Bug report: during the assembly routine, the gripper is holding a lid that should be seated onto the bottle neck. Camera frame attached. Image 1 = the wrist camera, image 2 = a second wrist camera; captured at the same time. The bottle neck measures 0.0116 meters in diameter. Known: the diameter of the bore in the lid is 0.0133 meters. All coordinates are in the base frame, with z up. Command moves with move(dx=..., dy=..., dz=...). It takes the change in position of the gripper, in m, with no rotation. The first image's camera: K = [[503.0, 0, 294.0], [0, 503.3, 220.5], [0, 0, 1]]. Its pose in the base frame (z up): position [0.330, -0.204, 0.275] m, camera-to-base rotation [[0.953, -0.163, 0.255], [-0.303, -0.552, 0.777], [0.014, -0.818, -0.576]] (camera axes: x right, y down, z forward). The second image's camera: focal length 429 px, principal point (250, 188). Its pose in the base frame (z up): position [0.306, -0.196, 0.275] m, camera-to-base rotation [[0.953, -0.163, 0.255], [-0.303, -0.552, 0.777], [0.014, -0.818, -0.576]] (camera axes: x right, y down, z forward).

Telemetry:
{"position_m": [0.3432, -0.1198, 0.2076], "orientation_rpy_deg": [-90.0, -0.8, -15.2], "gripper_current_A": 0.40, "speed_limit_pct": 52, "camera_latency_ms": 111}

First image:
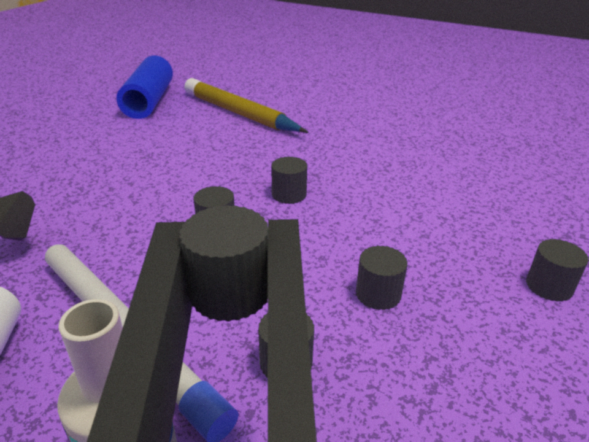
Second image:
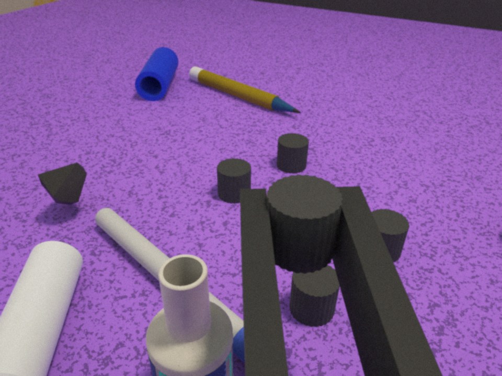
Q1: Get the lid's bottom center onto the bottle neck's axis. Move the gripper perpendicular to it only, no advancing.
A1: move(dx=-0.0286, dy=0.0028, dz=0.0000)
